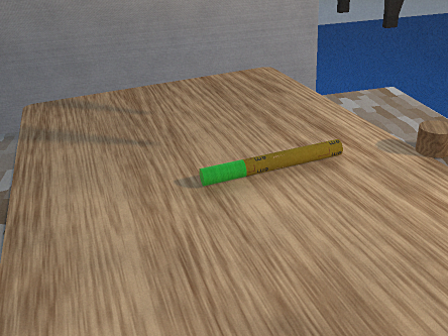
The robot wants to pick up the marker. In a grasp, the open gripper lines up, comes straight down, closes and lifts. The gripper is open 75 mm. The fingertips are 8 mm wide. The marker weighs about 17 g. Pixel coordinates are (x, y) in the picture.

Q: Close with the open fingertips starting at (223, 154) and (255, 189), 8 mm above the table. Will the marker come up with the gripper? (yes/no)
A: yes
